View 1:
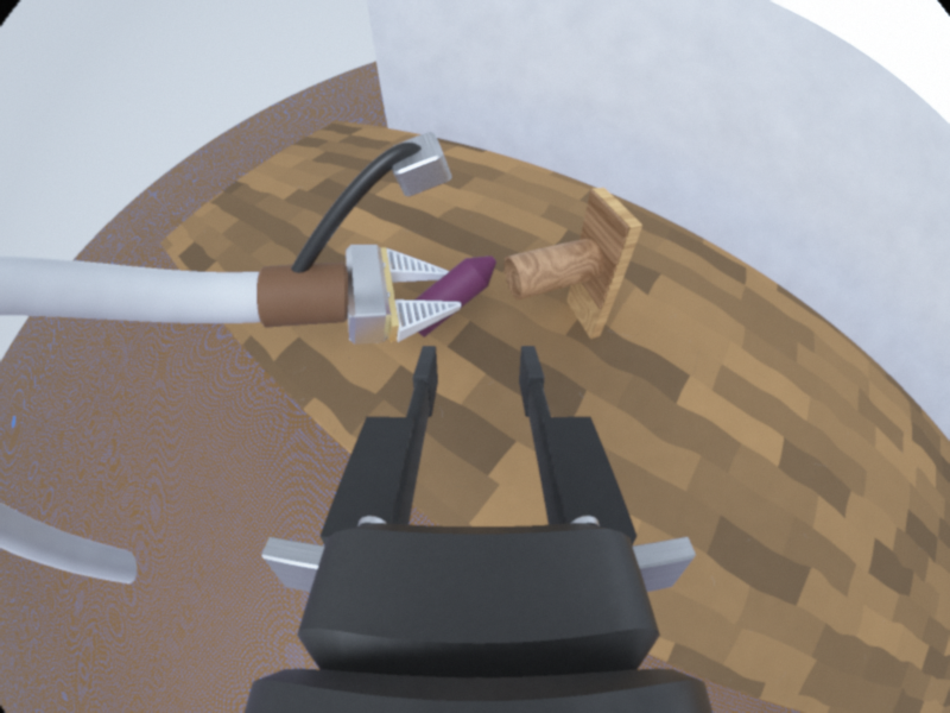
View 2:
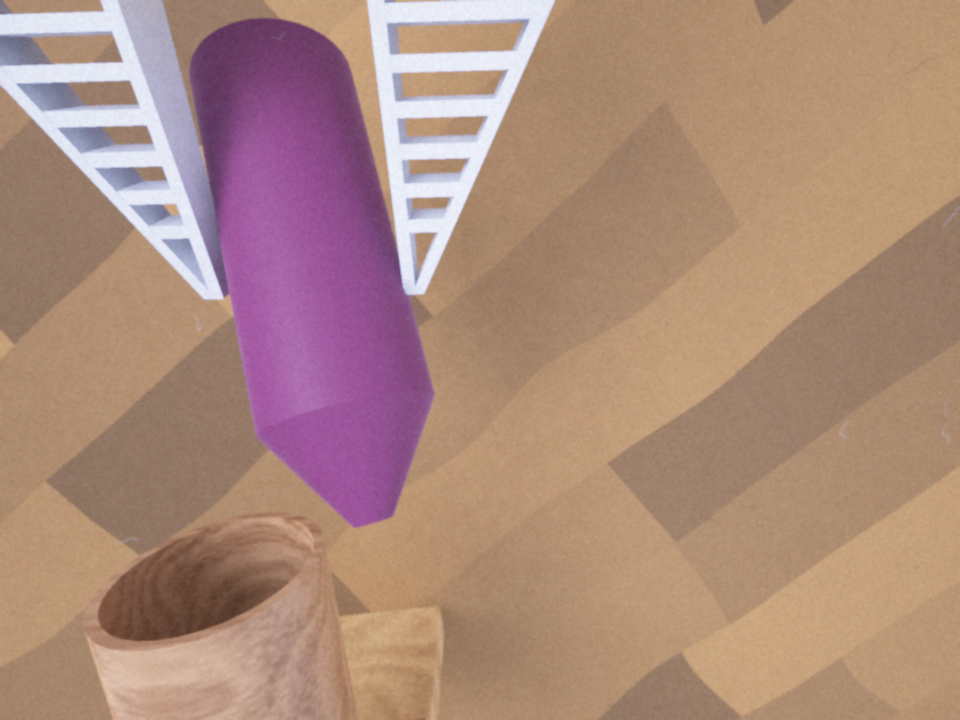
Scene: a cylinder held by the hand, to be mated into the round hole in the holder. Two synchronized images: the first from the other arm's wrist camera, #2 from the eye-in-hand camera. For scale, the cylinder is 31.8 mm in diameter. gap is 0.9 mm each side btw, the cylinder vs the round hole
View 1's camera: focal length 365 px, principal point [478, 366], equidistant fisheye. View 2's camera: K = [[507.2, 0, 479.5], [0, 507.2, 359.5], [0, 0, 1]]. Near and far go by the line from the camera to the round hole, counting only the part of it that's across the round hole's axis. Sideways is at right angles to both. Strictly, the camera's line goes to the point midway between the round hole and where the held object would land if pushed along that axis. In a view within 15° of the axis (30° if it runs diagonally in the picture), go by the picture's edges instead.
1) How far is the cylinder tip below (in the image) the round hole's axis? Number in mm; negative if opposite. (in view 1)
-20.0

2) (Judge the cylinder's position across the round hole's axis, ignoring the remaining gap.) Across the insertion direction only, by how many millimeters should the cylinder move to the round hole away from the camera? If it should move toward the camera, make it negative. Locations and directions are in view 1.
-20.6 mm

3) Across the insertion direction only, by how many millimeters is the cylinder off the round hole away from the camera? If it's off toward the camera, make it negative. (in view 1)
+20.6 mm

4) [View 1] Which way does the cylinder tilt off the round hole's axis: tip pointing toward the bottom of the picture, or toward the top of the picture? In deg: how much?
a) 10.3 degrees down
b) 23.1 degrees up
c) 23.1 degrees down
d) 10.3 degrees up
b

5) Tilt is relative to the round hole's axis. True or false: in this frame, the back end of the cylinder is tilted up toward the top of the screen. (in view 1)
False

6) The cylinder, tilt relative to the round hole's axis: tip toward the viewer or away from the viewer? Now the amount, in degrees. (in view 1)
10.8 degrees toward

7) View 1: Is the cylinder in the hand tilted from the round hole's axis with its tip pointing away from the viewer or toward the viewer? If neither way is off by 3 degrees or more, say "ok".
Toward
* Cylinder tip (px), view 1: [494, 258]
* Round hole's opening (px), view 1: [512, 278]
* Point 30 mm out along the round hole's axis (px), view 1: [478, 287]
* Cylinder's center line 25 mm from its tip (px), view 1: [471, 276]
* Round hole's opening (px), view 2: [214, 567]
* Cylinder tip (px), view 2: [373, 521]
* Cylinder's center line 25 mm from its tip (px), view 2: [343, 385]
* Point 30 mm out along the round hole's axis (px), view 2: [174, 405]
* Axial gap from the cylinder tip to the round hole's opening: 5.1 mm
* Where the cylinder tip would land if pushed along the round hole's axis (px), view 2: [378, 547]
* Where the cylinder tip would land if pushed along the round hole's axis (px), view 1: [499, 257]

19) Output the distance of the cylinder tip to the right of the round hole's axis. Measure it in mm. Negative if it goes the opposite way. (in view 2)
26.6

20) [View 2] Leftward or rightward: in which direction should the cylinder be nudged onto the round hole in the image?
Leftward
